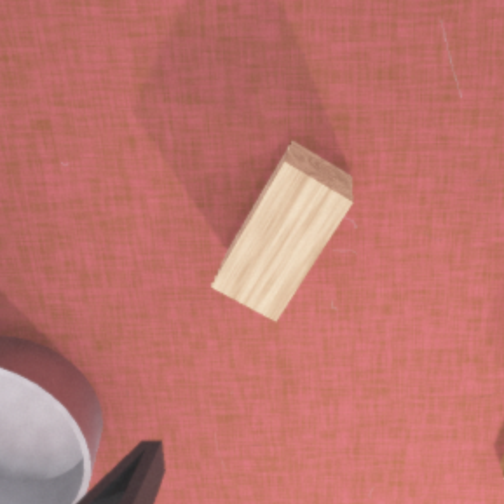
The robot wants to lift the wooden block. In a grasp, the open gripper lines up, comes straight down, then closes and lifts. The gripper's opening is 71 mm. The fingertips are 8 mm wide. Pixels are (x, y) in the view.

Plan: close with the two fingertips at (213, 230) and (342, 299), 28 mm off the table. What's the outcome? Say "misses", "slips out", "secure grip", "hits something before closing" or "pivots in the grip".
secure grip
